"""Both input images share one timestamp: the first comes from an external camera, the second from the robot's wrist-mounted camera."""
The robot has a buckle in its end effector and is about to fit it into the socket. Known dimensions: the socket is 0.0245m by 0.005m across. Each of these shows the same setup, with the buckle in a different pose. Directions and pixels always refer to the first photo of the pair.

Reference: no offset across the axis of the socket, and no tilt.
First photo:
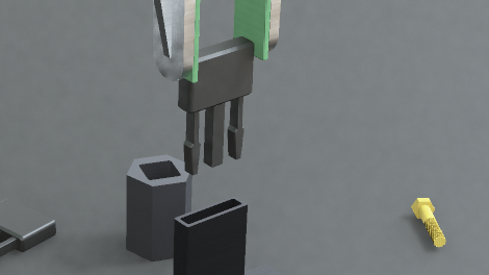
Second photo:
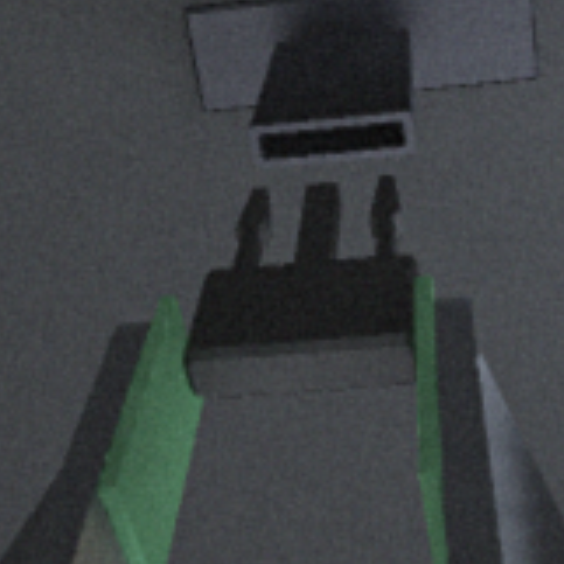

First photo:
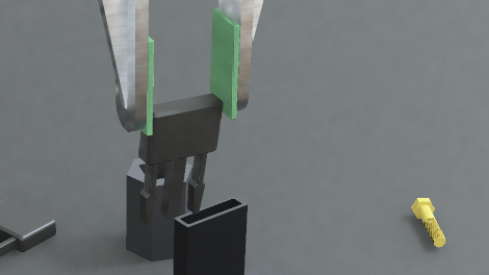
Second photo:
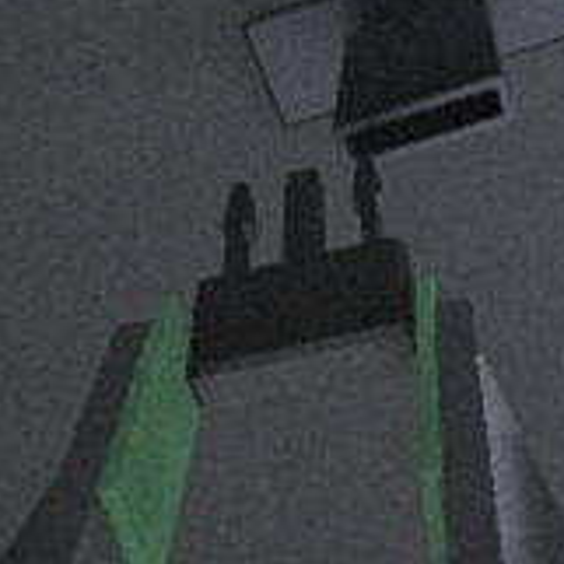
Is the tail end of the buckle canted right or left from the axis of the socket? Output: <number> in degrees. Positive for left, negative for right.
-5
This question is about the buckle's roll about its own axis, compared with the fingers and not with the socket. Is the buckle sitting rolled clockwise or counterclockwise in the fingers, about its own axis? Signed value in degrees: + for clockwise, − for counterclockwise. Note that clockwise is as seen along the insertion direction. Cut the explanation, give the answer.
-7
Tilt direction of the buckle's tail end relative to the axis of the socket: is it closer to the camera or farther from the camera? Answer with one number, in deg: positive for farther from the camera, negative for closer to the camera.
-2
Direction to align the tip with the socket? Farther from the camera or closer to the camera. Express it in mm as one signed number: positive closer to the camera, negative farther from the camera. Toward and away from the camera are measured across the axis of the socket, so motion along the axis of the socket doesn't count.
-13
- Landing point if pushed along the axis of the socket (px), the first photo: [169, 228]
